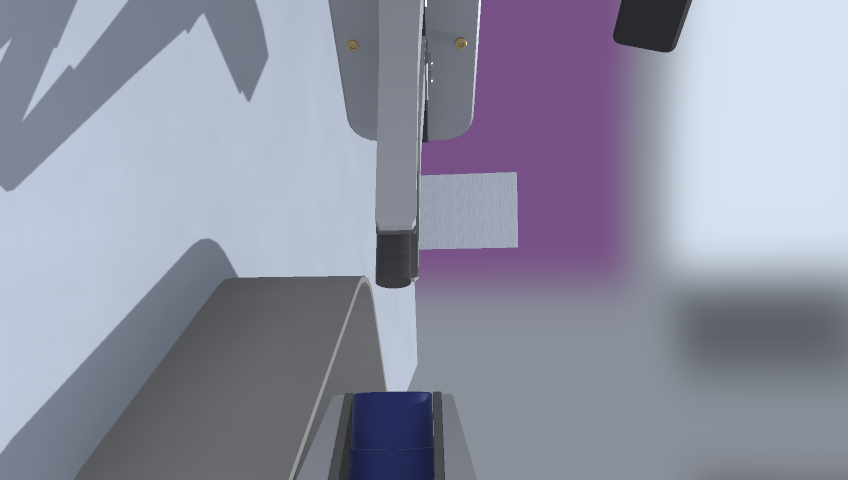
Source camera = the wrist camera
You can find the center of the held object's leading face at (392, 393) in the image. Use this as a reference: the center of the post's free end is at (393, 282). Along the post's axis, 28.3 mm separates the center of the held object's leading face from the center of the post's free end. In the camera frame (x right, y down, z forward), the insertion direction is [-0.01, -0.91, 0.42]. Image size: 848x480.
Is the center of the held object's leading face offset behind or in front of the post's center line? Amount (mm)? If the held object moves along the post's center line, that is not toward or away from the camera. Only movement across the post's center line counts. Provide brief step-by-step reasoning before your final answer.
Leading end at (392, 393), post at (393, 282)
Gap along the axis ≈ 28.3 mm
Pushed straight on, it lands at (394, 273)
Its miss has a component of 8.8 px toward the viewer
Scale that way ≈ 1.45 px/mm
Offset = 8.8 / 1.45 = 6.1 mm
So: 6.1 mm in front
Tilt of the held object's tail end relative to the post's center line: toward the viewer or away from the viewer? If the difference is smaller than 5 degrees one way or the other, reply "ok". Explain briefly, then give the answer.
If it were straight, the held object would be seen about 81° from end-on
It's seen about 88° from end-on
Its tail end leans 88 - 81 = 7° away from the viewer, so its leading end points toward the viewer
So: Away
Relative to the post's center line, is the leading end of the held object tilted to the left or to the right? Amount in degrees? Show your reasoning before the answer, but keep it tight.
Leading end at (392, 393)
10 mm back along its center line: (392, 441)
If it were straight, that would be at (392, 441)
The difference has a component of 0.6 px to the right
At about 4.68 px/mm, that's 0.6 / 4.68 = 0.1 mm
Its tail end leans asin(0.1 / 10) = 1° that way, so its leading end points to the left
So: 1 degree left
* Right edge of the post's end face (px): (411, 282)
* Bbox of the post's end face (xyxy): [375, 275, 411, 288]
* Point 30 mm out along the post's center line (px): (391, 405)
